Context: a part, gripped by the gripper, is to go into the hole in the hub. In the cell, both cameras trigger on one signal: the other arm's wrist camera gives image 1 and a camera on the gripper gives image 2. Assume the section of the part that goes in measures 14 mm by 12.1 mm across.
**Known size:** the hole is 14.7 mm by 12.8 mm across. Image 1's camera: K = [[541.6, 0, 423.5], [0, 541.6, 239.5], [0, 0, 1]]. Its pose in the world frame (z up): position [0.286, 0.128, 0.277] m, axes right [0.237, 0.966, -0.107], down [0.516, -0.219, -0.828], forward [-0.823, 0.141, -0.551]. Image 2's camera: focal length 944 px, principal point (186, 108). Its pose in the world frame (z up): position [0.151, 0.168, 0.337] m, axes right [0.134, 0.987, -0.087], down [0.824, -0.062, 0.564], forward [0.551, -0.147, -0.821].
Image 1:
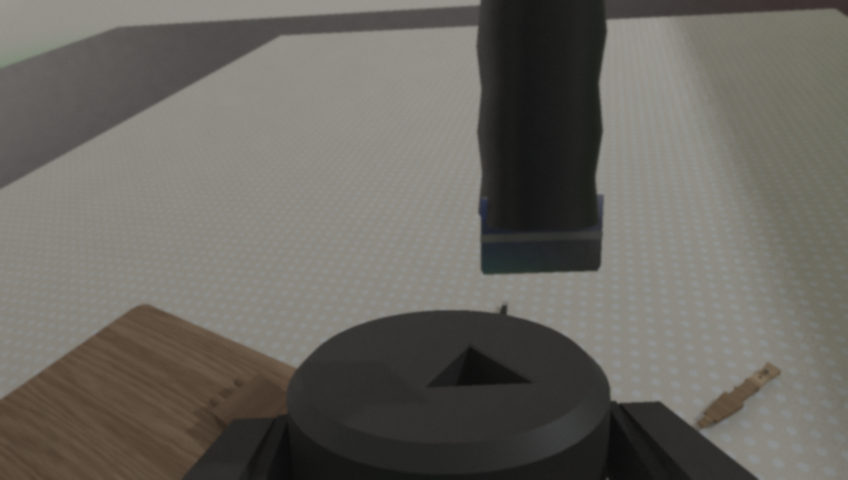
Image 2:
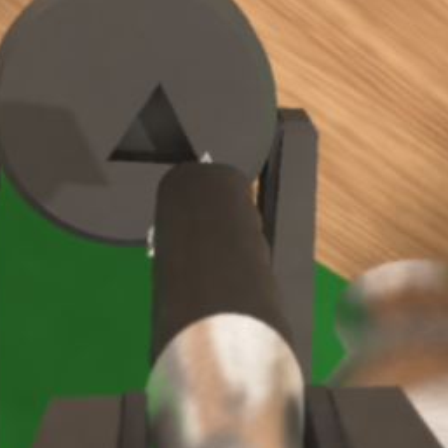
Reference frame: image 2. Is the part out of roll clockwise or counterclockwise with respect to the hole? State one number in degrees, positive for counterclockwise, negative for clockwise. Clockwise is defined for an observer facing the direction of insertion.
-1
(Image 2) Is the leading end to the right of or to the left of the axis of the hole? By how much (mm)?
Right, 6.3 mm
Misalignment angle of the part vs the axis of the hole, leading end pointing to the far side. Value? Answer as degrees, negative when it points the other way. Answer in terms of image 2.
0
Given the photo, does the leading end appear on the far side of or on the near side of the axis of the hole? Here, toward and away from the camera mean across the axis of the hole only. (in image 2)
Far side
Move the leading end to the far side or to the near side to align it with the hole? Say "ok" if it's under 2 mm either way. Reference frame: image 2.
Near side
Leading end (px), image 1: (533, 264)
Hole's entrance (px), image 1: (475, 369)
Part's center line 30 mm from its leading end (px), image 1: (537, 5)
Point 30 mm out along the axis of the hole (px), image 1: (473, 151)
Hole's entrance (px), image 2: (155, 137)
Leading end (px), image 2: (201, 205)
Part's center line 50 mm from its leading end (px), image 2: (222, 403)
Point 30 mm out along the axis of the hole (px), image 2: (153, 205)
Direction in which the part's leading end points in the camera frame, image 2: [-0.02, -0.25, 0.97]
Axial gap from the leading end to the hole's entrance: 16.2 mm
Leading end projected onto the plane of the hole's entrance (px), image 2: (197, 169)
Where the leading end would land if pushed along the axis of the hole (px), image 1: (532, 383)
